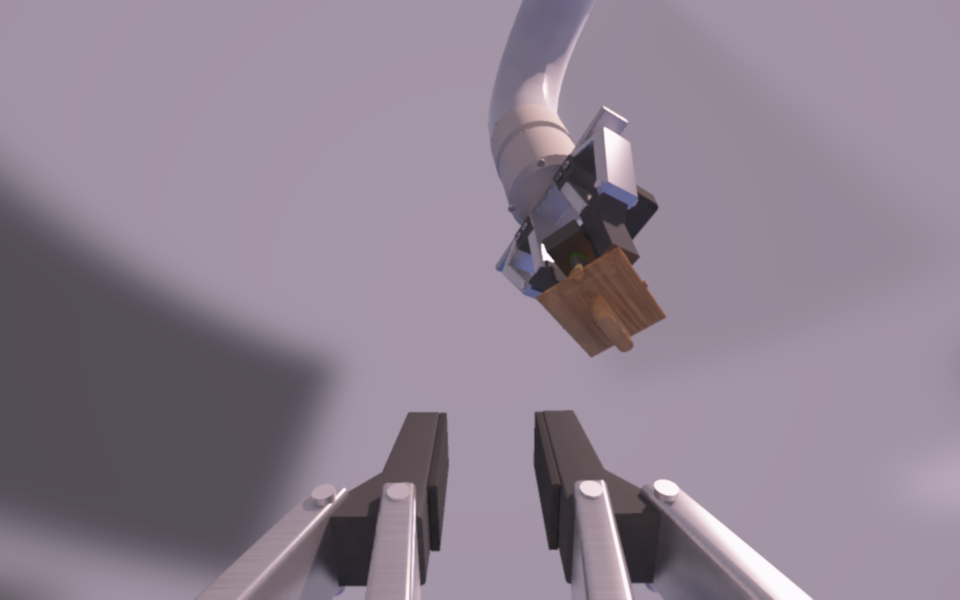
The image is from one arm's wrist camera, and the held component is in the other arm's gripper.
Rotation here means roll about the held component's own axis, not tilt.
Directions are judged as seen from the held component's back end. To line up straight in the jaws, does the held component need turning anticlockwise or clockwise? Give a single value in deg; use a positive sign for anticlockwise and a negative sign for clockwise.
-24
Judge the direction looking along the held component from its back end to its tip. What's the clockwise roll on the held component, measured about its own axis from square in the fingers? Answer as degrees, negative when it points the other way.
-24
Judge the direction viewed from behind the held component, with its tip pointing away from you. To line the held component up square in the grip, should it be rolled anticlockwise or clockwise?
clockwise
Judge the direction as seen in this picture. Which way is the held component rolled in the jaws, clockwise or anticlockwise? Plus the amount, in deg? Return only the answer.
clockwise, 24°
